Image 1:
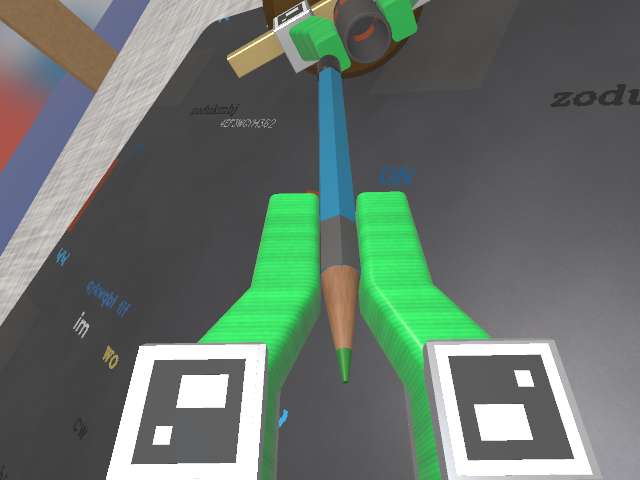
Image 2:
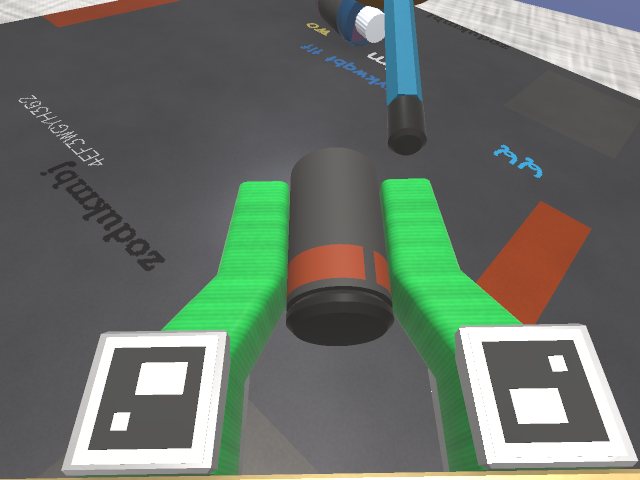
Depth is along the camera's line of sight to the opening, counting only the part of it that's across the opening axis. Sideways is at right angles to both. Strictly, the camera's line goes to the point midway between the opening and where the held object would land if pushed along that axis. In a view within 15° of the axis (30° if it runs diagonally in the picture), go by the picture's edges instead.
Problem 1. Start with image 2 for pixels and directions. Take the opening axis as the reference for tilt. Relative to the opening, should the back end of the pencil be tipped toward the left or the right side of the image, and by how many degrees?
Toward the left side, 5 degrees

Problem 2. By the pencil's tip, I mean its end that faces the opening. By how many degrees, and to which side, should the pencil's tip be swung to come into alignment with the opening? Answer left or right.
5 degrees, right

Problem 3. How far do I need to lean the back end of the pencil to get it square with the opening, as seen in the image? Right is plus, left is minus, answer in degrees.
-5°

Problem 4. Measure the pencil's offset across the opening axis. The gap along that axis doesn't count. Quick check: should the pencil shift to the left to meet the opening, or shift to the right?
It should shift to the left.

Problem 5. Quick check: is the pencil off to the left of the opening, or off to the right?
It's off to the right.
